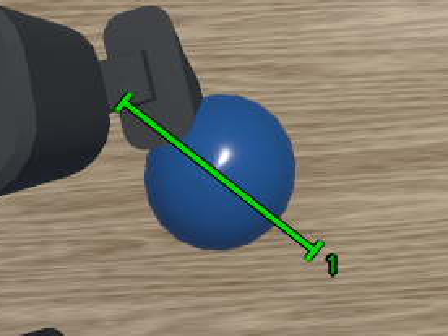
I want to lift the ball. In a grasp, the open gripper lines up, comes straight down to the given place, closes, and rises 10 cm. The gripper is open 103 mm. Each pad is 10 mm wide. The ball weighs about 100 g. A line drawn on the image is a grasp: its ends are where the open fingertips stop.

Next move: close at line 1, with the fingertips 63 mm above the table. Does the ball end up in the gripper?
No
